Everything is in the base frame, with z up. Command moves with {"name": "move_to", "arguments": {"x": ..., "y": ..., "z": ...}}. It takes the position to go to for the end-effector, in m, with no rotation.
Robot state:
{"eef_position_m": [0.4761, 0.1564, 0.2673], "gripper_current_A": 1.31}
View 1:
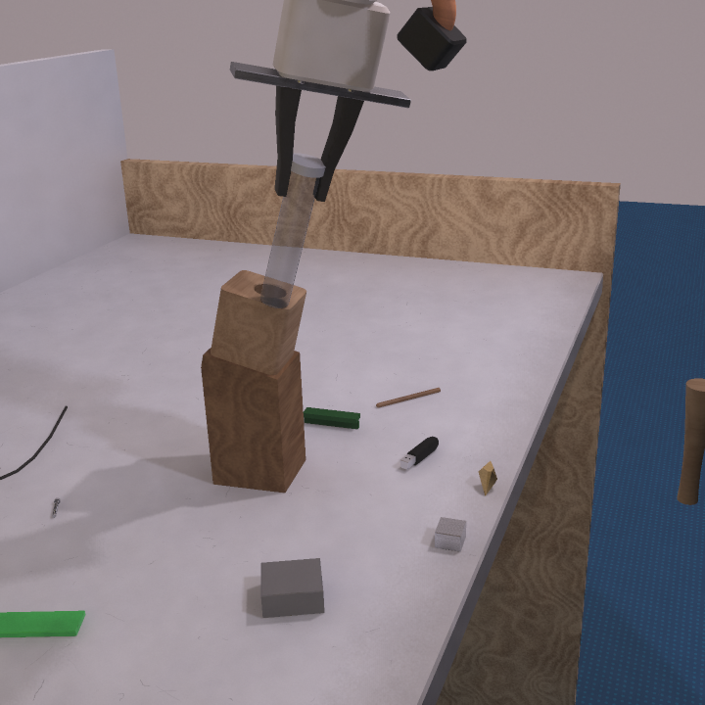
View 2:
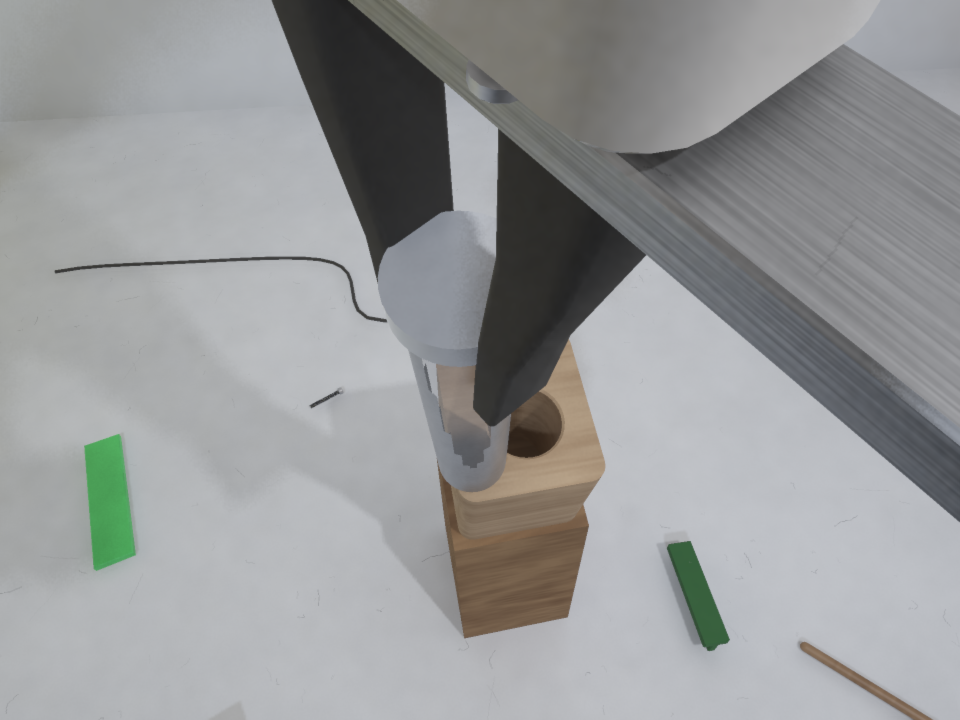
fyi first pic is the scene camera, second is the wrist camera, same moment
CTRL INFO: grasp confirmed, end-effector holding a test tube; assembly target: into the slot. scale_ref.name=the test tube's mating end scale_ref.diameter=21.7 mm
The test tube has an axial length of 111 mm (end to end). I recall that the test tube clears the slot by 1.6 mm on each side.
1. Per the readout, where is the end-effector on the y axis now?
0.1564 m
